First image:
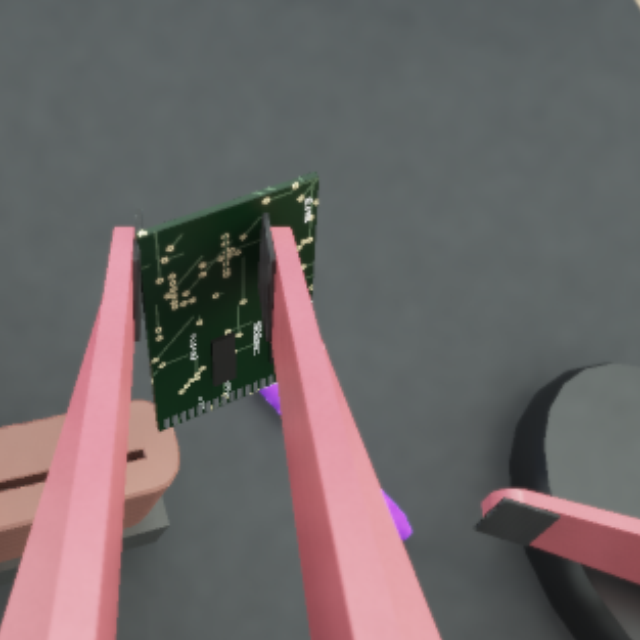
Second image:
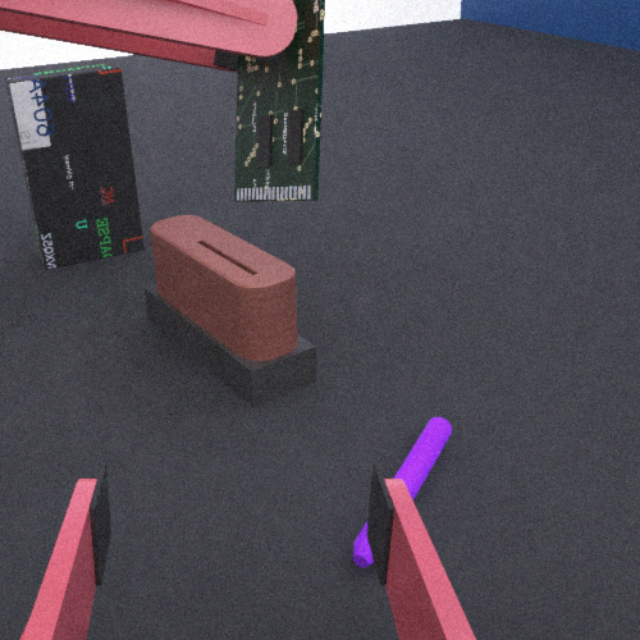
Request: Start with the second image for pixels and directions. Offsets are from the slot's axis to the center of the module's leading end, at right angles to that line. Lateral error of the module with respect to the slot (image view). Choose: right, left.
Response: Right
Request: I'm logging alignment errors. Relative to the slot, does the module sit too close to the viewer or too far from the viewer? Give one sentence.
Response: It sits too close to the viewer.
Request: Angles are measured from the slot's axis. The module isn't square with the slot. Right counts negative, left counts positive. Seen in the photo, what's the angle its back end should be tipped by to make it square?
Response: 5°
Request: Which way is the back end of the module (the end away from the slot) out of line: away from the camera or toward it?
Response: Away from the camera
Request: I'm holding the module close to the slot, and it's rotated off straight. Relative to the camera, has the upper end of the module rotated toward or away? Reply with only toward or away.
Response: away
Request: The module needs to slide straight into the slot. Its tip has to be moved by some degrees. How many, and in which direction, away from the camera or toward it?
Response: 20 degrees, away from the camera.
